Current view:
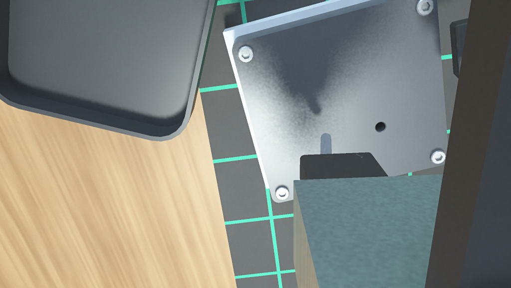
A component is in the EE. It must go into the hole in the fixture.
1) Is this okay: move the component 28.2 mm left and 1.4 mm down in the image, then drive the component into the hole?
No. That move goes the wrong way. Tilt the component's back end 10° right, pivoting on its leading end. Shift the component 28.2 mm right and 1.4 mm down in the image. Then guide it straight in.

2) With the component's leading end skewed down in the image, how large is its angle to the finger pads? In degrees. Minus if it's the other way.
0

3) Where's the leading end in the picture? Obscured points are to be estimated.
[325, 137]

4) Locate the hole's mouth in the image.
[380, 127]

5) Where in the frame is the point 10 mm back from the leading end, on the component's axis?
[325, 146]

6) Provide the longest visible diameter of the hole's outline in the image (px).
10

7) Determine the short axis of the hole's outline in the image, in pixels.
9

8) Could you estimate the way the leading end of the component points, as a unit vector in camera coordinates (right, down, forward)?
[0.17, -0.37, 0.91]

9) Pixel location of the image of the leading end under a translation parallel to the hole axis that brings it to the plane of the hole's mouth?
[318, 124]

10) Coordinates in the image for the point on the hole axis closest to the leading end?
[393, 140]
